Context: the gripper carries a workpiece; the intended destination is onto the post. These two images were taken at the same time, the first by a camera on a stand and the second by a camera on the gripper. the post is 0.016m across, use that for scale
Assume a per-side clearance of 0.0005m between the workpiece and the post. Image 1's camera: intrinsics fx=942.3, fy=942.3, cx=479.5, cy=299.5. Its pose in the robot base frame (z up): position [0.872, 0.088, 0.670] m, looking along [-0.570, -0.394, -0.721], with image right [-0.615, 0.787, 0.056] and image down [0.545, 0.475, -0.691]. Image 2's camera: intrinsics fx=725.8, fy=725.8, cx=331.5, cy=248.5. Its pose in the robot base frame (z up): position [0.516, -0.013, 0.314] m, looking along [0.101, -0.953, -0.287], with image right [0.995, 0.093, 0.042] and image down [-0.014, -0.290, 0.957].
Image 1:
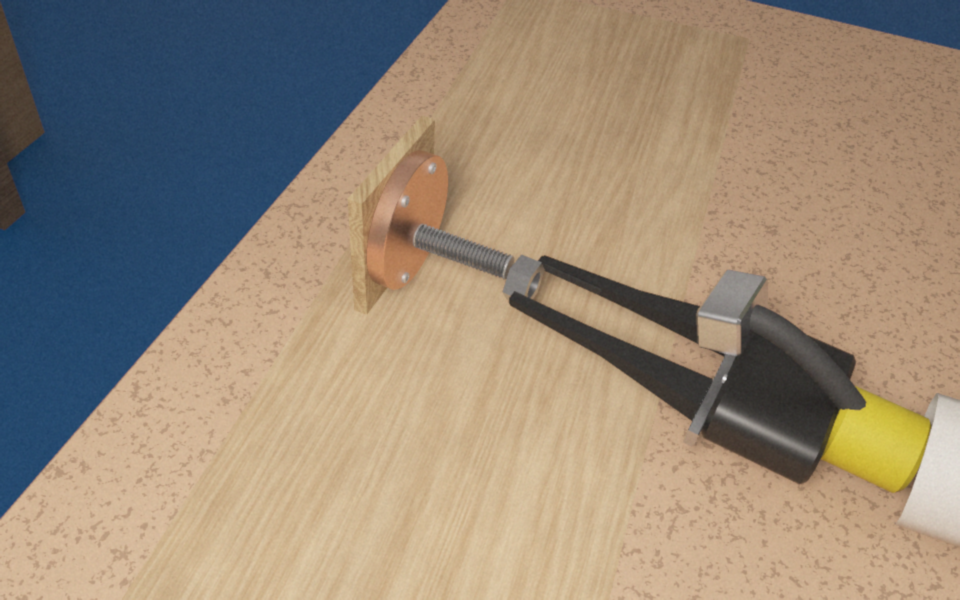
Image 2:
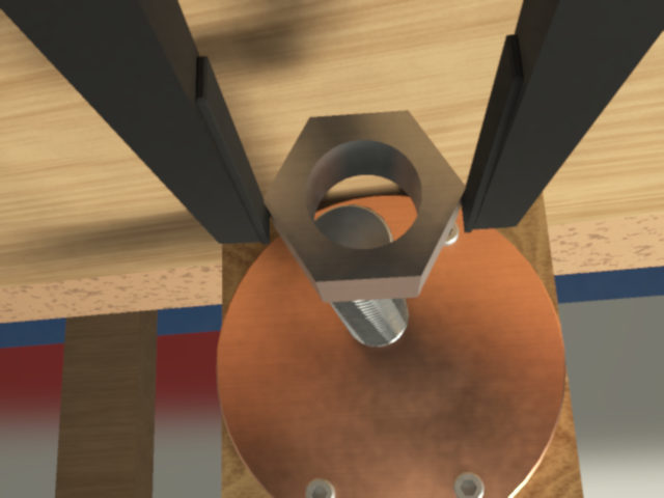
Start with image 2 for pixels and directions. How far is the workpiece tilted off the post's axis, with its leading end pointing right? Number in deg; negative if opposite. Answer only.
-4

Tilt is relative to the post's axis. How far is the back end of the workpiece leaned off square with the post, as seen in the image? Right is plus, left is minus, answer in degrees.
4°

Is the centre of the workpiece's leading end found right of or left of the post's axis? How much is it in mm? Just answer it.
4.1 mm right

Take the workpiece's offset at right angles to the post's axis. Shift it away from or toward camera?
Toward

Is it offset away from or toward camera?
Away
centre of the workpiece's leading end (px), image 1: x=513, y=276
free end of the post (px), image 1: x=509, y=267
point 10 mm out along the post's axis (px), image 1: x=524, y=273
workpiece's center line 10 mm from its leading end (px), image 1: x=528, y=283
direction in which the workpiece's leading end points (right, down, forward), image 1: [-0.88, -0.38, 0.29]
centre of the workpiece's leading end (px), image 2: x=365, y=223
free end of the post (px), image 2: x=347, y=246
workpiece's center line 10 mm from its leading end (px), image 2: x=364, y=202
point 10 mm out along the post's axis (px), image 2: x=339, y=228
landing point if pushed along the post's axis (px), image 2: x=368, y=231
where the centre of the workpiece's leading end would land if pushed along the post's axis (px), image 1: x=506, y=274

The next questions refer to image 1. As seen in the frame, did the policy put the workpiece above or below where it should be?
Below

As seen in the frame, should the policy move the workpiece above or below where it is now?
Above
